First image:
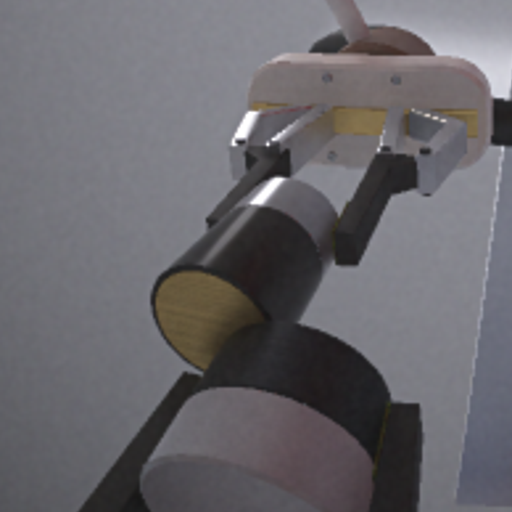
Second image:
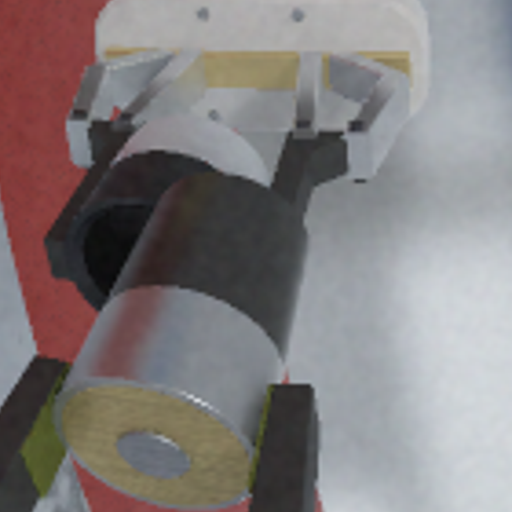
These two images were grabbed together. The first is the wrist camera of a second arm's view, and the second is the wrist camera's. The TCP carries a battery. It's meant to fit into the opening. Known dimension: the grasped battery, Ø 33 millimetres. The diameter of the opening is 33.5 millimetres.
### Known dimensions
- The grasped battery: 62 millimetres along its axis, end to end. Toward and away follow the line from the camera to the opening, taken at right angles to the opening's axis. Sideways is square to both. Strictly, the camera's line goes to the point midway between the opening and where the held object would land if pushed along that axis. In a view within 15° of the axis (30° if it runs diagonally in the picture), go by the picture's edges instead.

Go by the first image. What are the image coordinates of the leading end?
[211, 327]
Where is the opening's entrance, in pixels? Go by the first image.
[302, 390]
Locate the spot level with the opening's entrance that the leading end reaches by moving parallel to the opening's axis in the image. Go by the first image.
[208, 332]
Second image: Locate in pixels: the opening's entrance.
[151, 274]
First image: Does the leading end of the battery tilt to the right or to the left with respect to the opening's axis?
left
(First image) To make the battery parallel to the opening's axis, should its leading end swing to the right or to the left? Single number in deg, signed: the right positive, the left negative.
2
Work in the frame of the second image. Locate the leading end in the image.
[231, 236]
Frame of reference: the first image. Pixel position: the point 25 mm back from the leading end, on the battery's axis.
[250, 278]
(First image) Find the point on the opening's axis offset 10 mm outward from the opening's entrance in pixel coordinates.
[312, 365]
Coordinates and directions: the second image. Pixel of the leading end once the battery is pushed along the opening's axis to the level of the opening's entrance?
[233, 230]
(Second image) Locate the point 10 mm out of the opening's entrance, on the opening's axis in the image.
[138, 300]
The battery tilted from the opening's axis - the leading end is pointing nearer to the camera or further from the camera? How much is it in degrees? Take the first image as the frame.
1 deg nearer
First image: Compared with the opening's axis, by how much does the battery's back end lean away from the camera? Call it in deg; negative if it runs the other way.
1
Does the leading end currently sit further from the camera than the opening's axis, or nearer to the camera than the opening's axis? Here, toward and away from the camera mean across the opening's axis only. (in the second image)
nearer
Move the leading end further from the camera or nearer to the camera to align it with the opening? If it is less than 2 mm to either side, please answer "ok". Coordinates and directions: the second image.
further
